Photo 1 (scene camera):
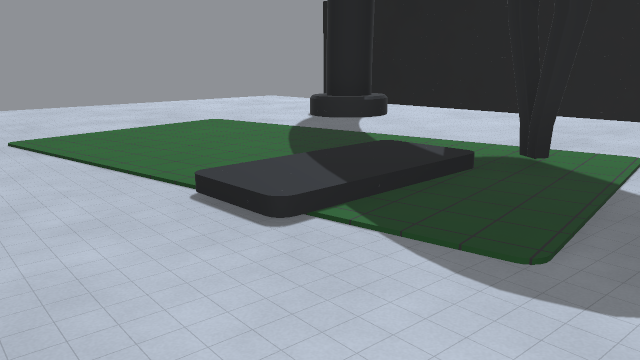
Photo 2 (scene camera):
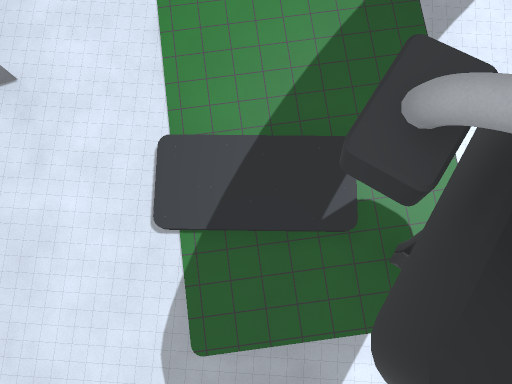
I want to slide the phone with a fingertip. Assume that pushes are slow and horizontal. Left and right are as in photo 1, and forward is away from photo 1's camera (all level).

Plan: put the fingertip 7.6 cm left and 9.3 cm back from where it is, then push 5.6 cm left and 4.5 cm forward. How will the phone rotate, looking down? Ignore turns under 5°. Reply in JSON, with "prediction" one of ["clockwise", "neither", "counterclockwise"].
{"prediction": "clockwise"}
